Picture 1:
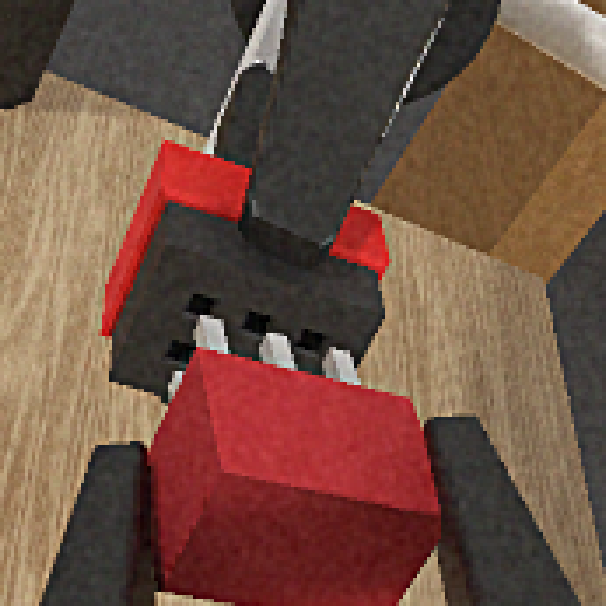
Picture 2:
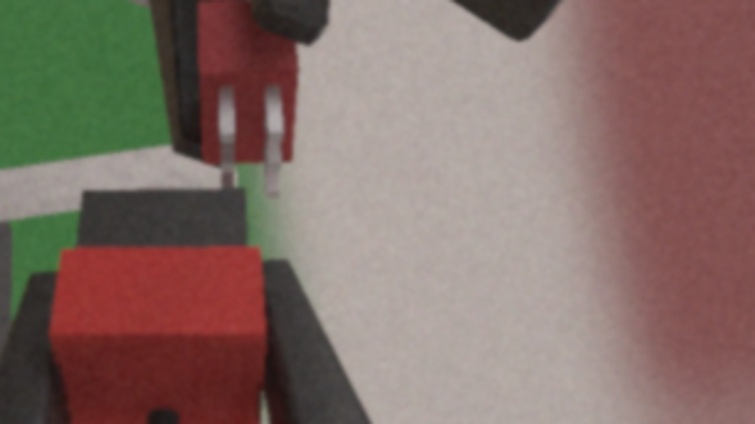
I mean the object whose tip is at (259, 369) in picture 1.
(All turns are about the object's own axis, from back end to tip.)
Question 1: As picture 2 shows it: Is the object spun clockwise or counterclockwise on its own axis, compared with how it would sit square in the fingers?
Counterclockwise
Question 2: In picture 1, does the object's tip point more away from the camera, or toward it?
Away
